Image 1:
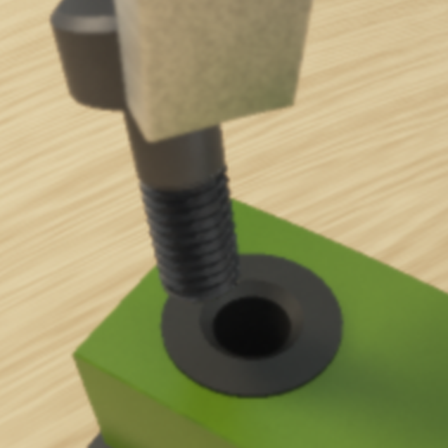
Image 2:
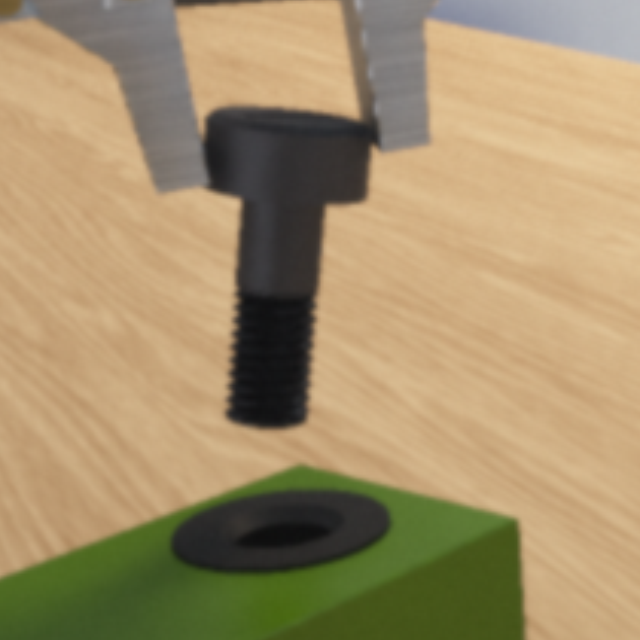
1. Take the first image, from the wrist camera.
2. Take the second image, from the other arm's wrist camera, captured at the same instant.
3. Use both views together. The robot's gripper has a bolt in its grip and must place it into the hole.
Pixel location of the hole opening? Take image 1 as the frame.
[251, 318]
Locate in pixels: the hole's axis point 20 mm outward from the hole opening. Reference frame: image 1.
[250, 230]
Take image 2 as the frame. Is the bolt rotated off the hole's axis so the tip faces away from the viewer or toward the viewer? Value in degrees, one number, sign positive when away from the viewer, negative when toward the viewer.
-2
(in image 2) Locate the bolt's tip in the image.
[266, 419]
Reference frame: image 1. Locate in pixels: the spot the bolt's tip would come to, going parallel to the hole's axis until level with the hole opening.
[206, 334]
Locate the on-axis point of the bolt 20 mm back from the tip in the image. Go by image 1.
[180, 161]
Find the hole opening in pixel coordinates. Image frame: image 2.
[282, 525]
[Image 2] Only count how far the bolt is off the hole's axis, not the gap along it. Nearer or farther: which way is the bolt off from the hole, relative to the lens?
Farther
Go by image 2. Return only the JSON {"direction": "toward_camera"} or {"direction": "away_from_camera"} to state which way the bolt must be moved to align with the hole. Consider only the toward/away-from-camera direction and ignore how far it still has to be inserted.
{"direction": "toward_camera"}
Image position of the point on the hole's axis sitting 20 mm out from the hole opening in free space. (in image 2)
[270, 390]
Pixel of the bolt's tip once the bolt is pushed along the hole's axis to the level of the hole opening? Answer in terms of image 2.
[274, 507]
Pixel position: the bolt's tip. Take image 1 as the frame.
[200, 278]
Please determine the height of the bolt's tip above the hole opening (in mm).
13.5 mm
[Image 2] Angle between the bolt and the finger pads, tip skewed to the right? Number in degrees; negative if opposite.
-15
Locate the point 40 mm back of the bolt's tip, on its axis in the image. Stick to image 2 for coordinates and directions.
[288, 143]
